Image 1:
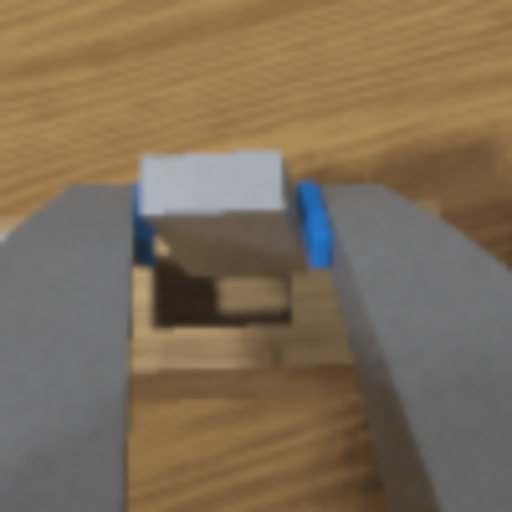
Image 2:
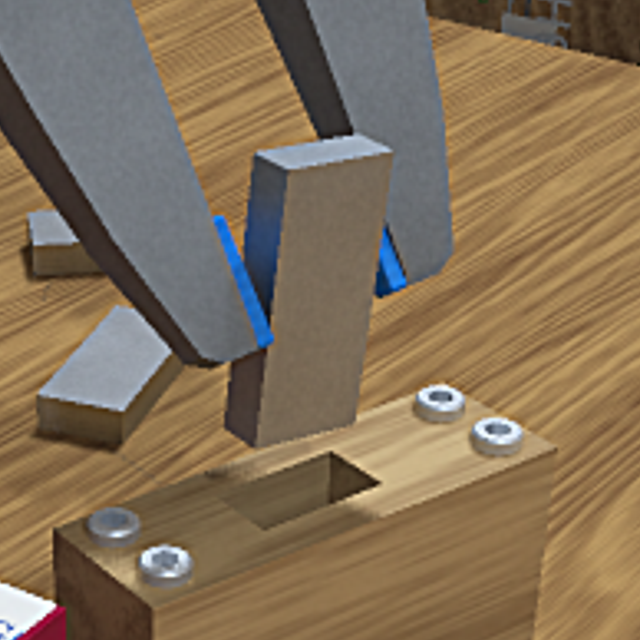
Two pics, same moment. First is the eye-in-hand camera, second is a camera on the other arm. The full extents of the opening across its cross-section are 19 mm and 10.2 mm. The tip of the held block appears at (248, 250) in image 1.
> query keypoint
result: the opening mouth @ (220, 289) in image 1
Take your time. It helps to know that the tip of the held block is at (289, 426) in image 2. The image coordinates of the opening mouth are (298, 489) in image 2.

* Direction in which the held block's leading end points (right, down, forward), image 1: [0.18, 0.40, 0.90]
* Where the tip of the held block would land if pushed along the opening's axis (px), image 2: (285, 508)
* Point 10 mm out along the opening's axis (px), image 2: (302, 420)
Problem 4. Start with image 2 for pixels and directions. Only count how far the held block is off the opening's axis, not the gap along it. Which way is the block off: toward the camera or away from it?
Toward the camera, 5 mm.
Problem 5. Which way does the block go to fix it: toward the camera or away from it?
Away from the camera, 5 mm.
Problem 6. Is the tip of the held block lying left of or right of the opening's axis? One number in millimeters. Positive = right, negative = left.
-2
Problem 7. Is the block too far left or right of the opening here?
left
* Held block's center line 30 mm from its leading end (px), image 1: (216, 193)
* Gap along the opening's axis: 12 mm
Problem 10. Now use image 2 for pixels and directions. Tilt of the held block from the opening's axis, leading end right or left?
Left
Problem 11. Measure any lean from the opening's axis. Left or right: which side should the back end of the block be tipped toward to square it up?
Left
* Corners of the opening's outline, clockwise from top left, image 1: (150, 254), (288, 248), (293, 324), (151, 329)
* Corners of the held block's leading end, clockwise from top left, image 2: (223, 428), (321, 404), (354, 424), (255, 450)
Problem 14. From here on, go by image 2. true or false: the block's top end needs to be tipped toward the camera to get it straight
true
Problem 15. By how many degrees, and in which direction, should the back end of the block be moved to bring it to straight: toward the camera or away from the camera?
3.8°, toward the camera
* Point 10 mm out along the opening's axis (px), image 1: (217, 274)
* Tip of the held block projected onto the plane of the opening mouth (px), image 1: (250, 269)
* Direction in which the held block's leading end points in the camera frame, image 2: [-0.03, 0.87, 0.49]
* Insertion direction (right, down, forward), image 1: [0.08, 0.41, 0.91]
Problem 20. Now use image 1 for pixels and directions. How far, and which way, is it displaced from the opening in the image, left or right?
4 mm right
